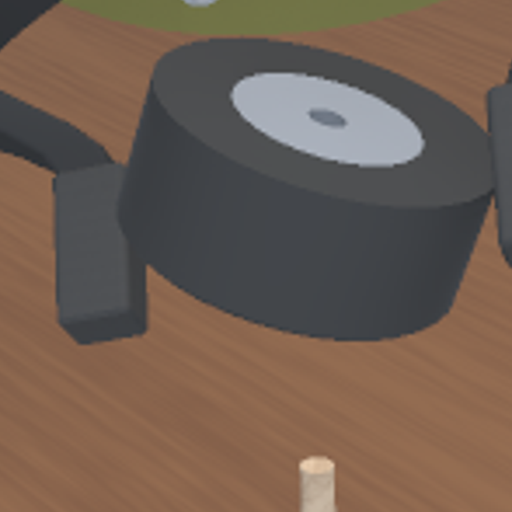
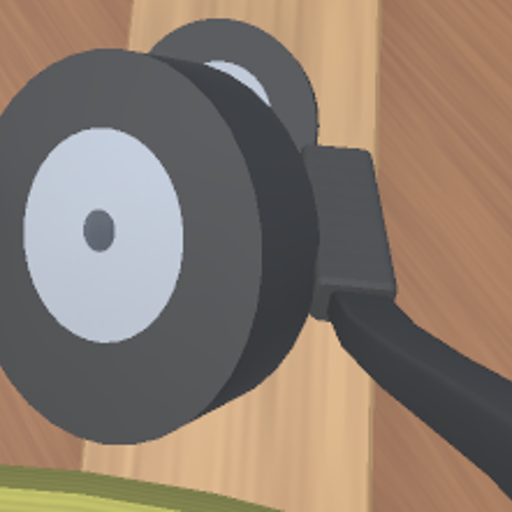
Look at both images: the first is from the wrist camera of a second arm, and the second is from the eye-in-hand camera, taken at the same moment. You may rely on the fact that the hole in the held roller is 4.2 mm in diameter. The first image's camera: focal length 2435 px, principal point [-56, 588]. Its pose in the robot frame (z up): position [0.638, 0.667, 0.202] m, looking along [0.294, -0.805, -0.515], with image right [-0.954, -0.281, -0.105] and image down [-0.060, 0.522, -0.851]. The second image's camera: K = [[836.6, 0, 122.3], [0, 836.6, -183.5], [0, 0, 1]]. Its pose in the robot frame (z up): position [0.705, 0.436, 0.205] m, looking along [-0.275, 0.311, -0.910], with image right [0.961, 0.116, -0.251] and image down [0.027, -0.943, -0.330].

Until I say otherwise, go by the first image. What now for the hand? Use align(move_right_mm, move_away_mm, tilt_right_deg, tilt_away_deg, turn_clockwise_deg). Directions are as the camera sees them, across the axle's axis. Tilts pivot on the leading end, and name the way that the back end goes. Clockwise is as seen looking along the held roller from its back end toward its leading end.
align(2.9, -13.0, -18, 3, 0)
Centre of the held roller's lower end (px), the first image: [283, 252]
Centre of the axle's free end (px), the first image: [317, 465]
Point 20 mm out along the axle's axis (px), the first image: [312, 298]
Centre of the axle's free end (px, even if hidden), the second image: [173, 113]
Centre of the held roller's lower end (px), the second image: [173, 220]
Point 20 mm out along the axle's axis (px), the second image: [143, 111]
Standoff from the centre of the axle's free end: 19.7 mm
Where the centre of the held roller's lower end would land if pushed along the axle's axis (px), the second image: [200, 206]
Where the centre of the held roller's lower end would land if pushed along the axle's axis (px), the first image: [289, 411]
